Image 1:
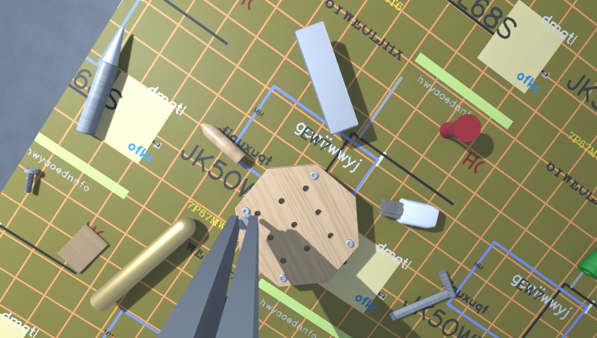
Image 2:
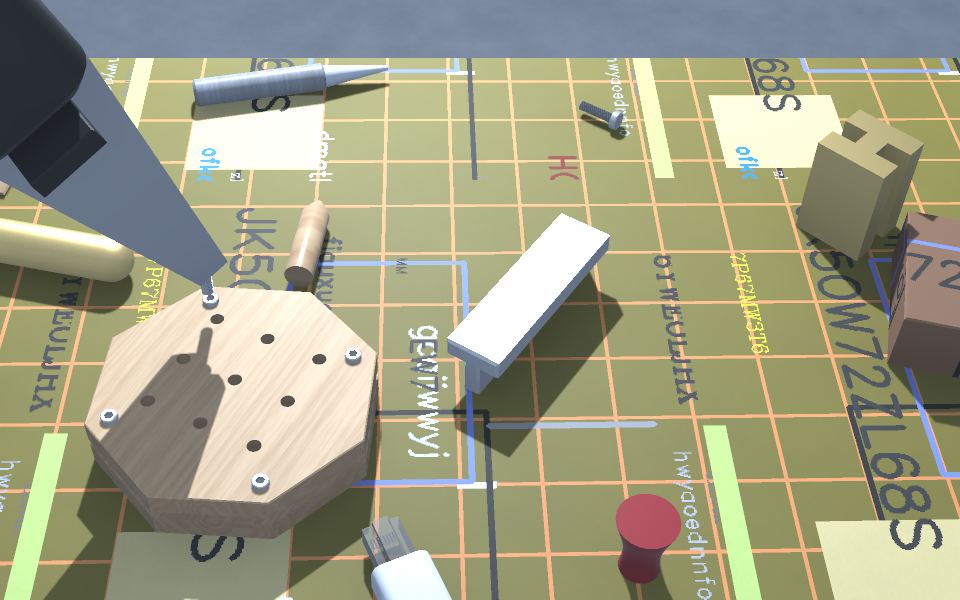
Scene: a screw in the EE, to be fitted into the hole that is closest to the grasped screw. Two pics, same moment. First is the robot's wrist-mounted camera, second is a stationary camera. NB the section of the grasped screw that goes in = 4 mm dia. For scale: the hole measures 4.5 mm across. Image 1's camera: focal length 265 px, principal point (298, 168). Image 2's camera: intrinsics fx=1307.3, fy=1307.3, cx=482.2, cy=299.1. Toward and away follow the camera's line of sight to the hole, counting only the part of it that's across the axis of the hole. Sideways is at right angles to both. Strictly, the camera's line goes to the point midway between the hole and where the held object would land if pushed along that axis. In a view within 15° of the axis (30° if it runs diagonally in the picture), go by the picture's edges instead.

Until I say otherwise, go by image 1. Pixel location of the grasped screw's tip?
(248, 216)
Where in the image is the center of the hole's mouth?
(257, 213)
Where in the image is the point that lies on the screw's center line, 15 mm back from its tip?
(244, 222)
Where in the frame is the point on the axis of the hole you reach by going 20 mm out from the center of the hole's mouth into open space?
(253, 221)
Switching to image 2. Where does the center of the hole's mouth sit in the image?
(217, 319)
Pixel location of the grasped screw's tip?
(208, 291)
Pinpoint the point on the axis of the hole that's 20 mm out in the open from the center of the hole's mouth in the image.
(209, 276)
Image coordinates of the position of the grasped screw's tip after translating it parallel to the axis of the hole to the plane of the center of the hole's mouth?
(211, 310)
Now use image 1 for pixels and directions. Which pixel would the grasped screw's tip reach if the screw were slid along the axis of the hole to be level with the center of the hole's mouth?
(251, 213)
